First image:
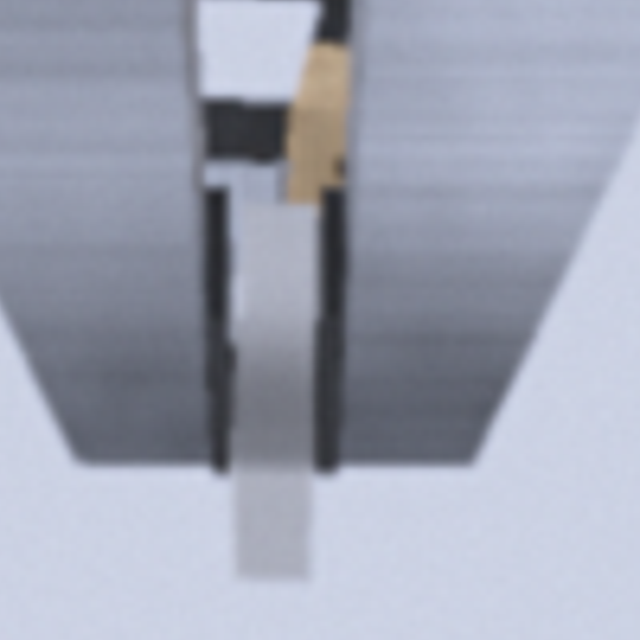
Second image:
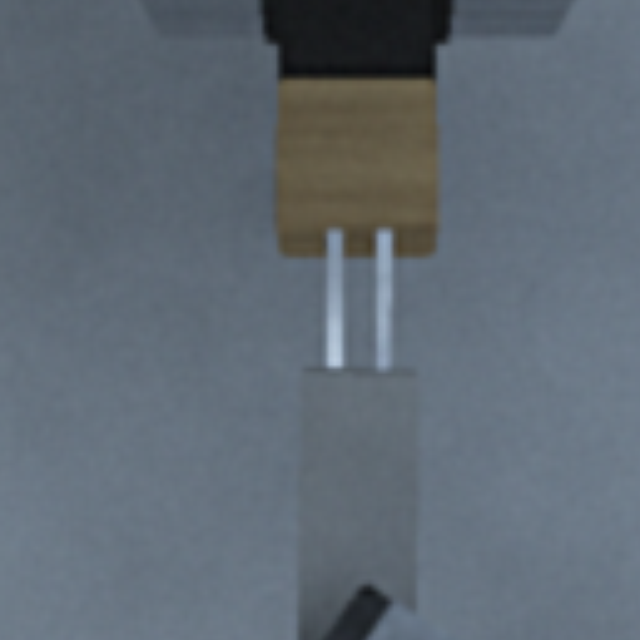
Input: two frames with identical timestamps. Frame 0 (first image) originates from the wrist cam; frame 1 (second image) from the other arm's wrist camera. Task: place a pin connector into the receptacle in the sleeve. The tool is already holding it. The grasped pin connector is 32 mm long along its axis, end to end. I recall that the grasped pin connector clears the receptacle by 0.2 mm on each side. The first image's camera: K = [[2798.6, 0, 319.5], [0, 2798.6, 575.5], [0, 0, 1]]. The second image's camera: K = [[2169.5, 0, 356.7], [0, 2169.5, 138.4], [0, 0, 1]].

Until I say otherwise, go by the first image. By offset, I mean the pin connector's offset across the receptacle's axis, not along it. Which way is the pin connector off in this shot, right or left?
It's off to the left.
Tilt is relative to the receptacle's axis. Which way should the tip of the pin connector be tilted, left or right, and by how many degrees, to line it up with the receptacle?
Right, 6 degrees
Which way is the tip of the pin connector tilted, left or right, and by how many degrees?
Left, 6 degrees
